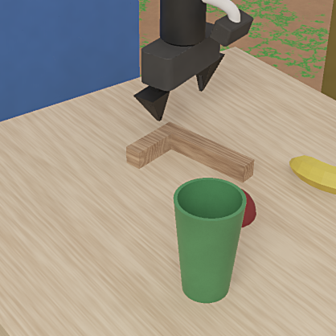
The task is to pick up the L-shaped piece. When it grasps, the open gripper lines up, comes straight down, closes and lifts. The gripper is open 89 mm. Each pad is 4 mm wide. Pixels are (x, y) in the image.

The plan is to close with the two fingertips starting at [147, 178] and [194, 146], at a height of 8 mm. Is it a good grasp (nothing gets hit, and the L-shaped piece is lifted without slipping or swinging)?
No
